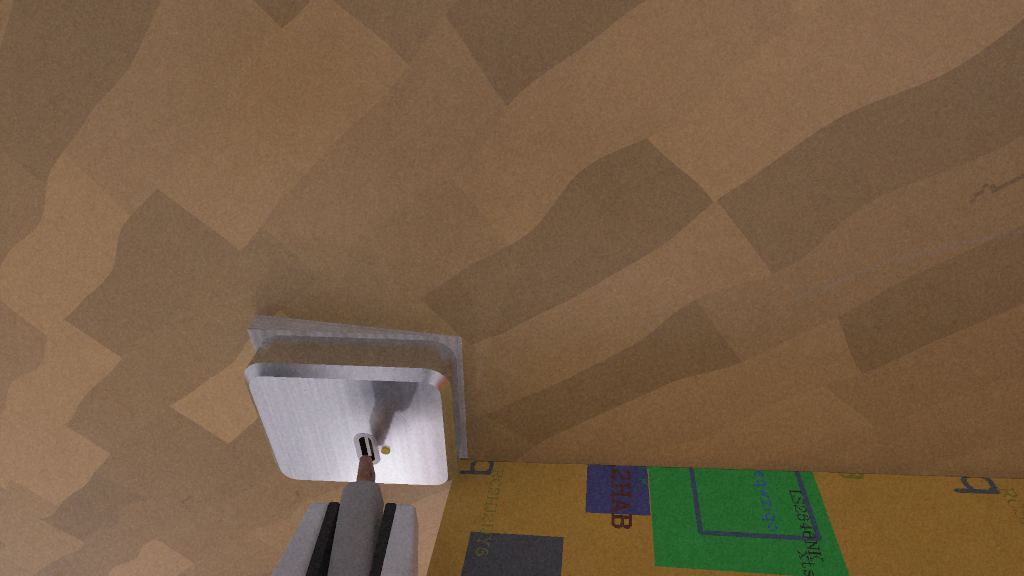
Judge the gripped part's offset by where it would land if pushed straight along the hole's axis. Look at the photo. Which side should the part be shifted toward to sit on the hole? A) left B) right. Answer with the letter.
A
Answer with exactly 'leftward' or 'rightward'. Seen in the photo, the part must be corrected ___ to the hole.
leftward
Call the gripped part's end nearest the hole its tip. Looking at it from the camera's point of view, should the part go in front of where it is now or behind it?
front
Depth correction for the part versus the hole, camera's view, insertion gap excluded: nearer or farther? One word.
nearer
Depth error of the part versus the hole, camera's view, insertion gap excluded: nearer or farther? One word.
farther
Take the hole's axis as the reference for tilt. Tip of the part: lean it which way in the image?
Right
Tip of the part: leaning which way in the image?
Left
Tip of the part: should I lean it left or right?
Right.
